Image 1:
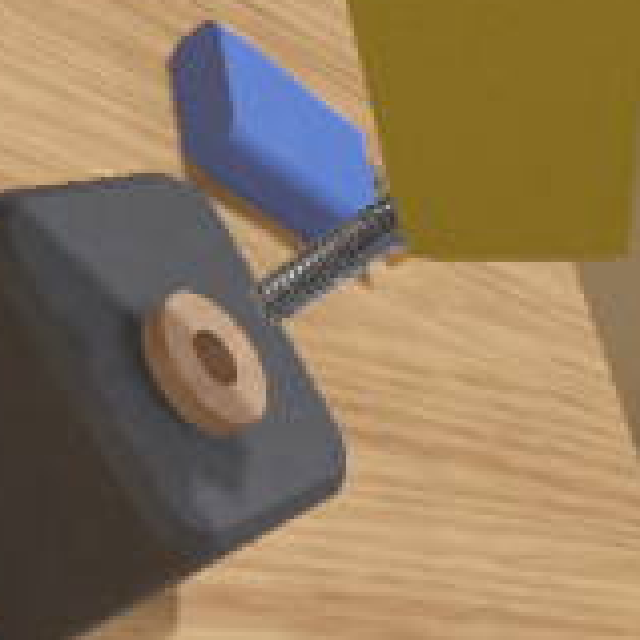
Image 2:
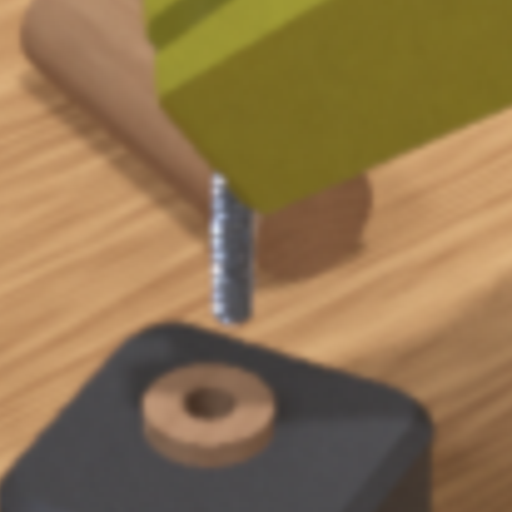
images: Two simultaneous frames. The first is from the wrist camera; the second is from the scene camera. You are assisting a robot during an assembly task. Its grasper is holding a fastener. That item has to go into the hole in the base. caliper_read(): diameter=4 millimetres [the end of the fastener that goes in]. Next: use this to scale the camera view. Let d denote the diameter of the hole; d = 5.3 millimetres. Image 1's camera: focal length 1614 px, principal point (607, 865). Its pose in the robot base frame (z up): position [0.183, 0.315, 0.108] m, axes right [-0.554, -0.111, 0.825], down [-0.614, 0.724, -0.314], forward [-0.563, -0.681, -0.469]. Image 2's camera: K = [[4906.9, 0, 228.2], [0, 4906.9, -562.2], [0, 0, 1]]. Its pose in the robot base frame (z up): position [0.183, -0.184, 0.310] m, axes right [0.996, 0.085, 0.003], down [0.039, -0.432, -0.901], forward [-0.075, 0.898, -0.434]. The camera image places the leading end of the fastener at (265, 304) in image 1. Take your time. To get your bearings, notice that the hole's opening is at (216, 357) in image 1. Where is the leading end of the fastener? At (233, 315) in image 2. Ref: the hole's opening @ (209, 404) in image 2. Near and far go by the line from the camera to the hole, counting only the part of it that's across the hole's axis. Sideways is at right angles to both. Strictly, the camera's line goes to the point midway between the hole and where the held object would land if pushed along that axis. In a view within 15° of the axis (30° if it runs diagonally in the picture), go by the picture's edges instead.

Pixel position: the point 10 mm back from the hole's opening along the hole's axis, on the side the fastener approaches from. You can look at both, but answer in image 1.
(300, 303)
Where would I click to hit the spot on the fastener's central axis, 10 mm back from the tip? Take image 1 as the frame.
(355, 244)
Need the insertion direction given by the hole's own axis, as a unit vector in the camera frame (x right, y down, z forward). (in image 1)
[-0.83, 0.31, 0.47]
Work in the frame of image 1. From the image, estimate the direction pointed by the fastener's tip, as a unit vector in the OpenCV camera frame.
[-0.83, 0.31, 0.47]
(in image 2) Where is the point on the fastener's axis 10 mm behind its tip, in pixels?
(233, 226)
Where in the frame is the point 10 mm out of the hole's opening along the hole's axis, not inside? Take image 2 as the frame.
(209, 316)
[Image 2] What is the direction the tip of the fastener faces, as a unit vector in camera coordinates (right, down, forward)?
[0.00, 0.90, 0.43]
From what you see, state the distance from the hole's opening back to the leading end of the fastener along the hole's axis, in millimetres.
9 mm
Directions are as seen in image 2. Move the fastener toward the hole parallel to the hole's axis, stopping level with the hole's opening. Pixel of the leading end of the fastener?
(233, 390)
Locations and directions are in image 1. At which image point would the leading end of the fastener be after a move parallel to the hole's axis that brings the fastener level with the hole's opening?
(192, 352)
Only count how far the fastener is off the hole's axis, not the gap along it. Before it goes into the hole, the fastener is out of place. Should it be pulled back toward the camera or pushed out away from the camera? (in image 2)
Pulled back
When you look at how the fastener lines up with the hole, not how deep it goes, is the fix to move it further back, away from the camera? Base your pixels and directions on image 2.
No
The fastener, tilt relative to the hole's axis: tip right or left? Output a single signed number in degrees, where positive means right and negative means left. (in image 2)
0
